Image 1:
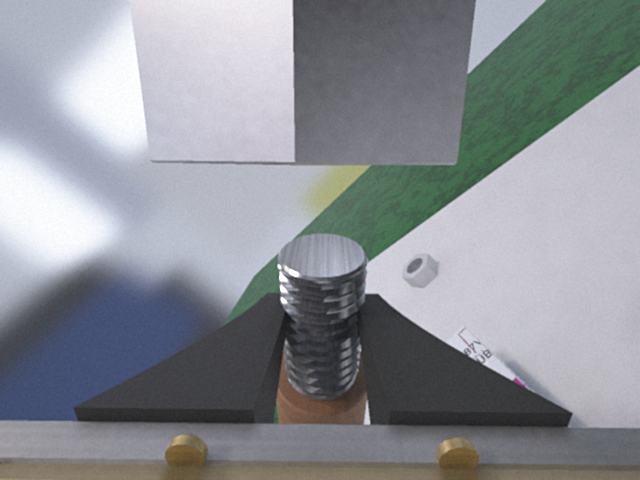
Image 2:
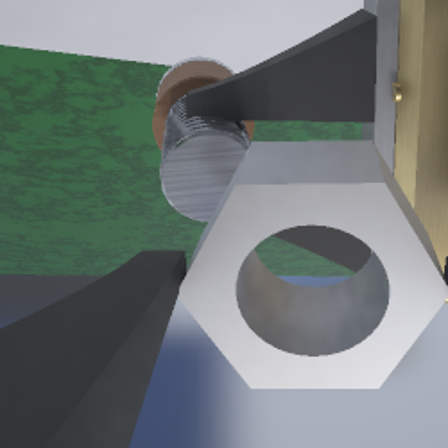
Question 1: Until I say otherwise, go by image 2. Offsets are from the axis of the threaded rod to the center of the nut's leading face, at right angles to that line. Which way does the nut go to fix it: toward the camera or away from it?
Toward the camera, 6.3 mm.

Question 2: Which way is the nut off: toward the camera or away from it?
Away from the camera, 6.3 mm.

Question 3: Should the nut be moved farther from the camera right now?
No

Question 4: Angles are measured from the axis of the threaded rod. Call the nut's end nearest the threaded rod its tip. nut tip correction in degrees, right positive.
-13

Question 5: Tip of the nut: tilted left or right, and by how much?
Right by 13°

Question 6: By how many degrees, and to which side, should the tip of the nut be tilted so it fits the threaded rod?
13° to the left

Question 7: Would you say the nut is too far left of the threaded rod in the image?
No

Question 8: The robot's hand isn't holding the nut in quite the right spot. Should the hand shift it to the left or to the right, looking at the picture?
It should shift it to the left.

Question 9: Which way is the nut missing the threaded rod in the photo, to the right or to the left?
It's missing it to the right.
